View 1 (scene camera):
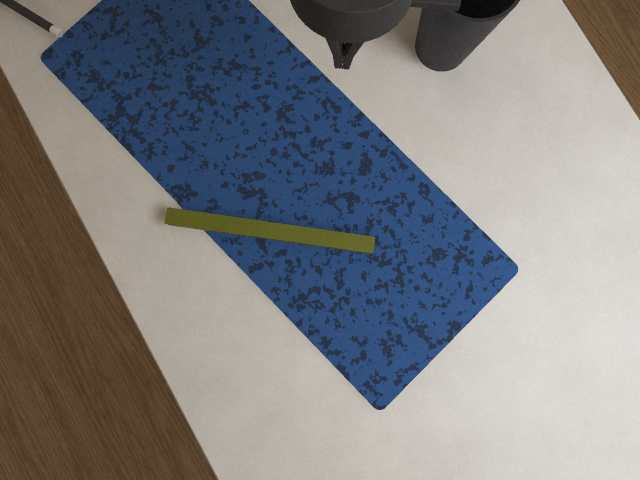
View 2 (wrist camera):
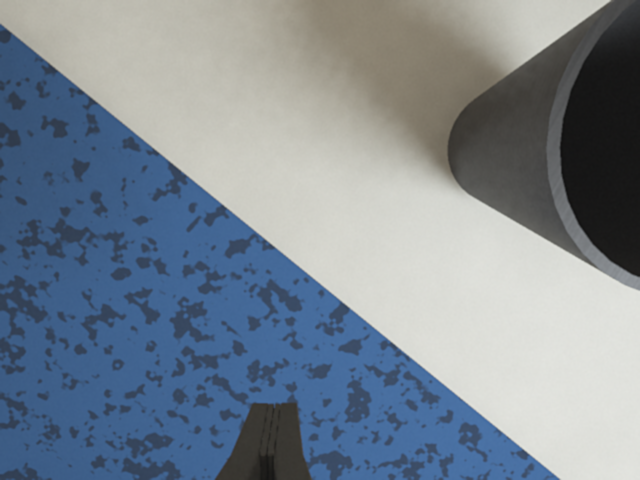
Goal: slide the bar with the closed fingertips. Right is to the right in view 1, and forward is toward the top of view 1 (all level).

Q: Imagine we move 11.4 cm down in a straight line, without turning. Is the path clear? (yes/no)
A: no
